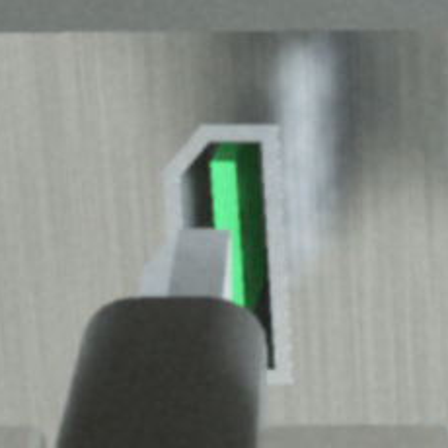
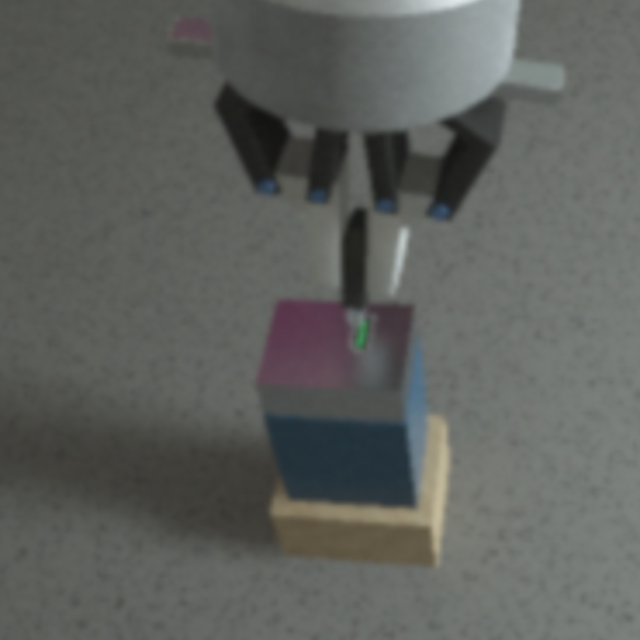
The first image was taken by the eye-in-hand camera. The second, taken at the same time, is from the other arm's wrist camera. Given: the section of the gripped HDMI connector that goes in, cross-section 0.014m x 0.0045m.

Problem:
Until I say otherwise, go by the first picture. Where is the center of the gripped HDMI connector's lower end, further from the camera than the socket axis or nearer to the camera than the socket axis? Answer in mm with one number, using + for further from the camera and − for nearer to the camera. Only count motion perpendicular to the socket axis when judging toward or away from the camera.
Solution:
0.0
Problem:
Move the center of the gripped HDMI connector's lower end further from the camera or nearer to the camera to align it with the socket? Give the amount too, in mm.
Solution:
0.0 mm
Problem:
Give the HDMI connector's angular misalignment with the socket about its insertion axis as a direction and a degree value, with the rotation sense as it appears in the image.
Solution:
clockwise 3 deg
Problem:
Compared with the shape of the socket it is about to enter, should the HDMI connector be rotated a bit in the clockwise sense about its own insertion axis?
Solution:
No
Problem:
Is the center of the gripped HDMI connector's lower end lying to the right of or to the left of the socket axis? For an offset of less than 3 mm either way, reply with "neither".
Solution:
neither
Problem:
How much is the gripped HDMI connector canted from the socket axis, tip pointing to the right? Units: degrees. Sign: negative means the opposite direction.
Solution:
-6
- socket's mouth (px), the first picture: (226, 256)
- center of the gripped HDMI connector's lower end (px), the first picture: (189, 348)
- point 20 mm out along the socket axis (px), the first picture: (158, 442)
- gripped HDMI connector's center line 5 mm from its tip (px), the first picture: (182, 398)
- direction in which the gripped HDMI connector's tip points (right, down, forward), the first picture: [-0.01, -0.25, 0.97]
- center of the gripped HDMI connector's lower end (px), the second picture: (357, 310)
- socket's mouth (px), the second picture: (361, 333)
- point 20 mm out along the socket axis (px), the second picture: (355, 292)
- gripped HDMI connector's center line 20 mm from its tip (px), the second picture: (358, 268)
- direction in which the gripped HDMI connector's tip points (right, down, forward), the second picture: [-0.07, 0.69, 0.72]
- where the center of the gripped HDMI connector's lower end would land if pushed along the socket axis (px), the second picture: (361, 333)
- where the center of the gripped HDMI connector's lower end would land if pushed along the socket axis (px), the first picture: (224, 255)
